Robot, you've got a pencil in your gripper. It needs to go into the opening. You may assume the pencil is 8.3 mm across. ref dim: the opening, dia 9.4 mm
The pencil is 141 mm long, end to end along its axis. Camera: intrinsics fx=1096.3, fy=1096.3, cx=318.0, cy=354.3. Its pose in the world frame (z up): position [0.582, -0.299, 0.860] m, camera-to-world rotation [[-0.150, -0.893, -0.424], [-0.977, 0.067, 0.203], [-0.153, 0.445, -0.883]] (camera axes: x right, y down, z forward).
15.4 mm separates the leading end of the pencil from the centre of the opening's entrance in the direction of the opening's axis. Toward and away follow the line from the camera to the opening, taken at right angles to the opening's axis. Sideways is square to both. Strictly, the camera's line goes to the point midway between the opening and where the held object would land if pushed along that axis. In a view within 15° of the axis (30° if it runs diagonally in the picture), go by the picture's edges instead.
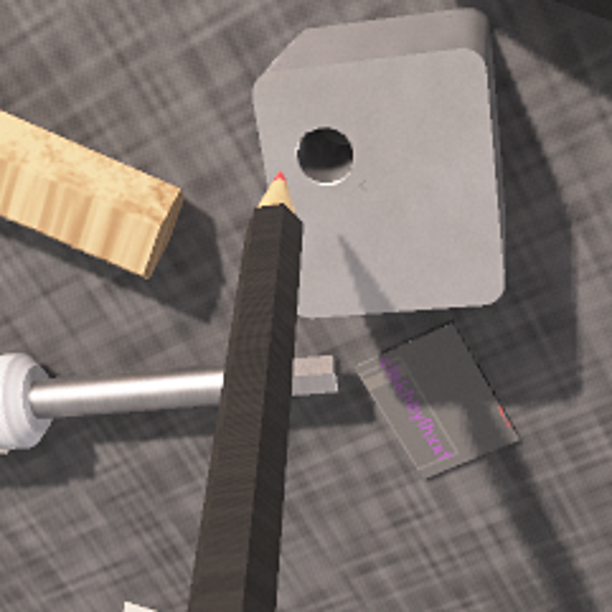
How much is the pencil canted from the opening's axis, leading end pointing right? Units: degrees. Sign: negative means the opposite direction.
-11.0
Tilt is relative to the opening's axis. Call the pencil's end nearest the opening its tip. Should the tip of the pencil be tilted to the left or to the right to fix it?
The tip should be tilted to the right.
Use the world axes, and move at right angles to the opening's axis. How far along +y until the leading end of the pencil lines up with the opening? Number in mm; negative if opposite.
-4
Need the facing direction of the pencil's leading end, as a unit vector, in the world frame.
[0.18, 0.10, -0.98]
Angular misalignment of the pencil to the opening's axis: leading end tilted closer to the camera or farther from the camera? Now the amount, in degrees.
closer, 5.0°
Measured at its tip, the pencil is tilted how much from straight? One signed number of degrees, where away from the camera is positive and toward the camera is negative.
-5.0°
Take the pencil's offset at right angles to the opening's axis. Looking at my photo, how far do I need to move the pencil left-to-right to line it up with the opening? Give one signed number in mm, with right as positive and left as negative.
+5 mm
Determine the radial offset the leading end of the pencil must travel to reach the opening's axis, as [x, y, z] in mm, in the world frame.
[-2.2, -4.3, 0.0]
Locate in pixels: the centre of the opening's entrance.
[325, 156]
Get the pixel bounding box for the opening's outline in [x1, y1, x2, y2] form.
[297, 128, 353, 183]
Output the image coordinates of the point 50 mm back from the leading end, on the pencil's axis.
[258, 372]
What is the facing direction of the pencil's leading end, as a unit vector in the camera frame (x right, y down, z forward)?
[0.02, -0.59, 0.81]
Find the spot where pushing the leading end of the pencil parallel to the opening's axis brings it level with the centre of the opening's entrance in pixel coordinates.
[297, 146]
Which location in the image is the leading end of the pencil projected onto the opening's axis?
[310, 185]
